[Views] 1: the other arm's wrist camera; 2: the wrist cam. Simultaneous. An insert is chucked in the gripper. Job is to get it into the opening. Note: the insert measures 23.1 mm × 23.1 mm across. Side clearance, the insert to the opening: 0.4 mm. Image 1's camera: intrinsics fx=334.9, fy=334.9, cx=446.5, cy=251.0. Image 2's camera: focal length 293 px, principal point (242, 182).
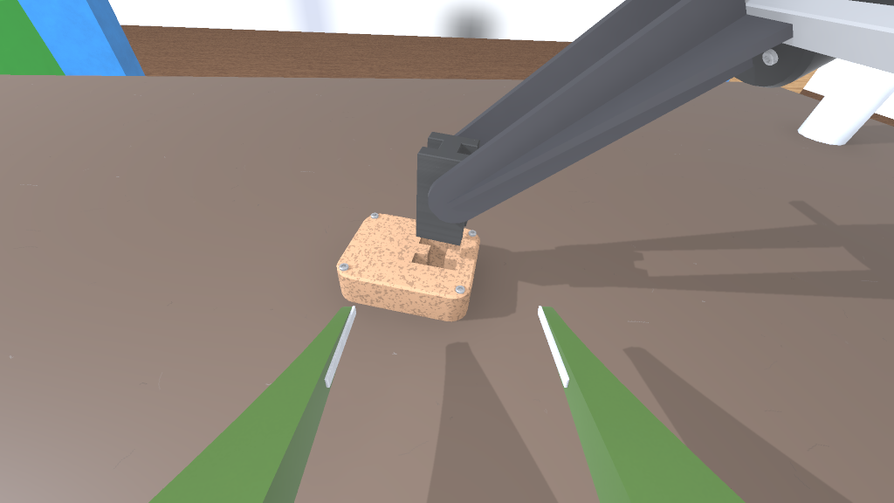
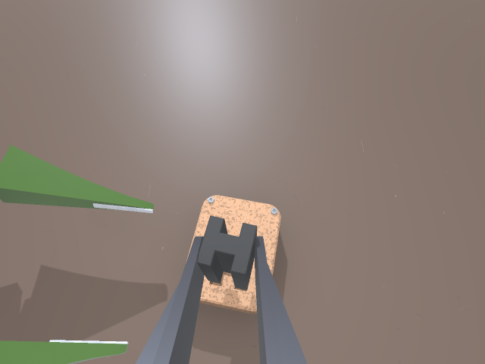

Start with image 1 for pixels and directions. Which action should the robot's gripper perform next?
Roll the insert 2° counterclockwise, as seen from its rear end. Shift the insert 2.0 mm left and 1.3 mm toward the camera. Then push it straight in.

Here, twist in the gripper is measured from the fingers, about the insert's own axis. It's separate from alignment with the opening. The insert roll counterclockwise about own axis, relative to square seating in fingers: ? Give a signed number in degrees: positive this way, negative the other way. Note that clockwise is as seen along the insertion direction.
-14
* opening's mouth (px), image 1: (437, 251)
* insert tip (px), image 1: (443, 228)
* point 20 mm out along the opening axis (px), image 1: (439, 223)
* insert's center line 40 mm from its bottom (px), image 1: (449, 159)
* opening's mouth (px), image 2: (231, 268)
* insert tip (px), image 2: (232, 266)
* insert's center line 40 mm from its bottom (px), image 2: (228, 247)
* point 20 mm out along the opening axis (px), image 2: (230, 261)
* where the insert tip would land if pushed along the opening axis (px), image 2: (233, 271)
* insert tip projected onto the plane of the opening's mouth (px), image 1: (441, 250)
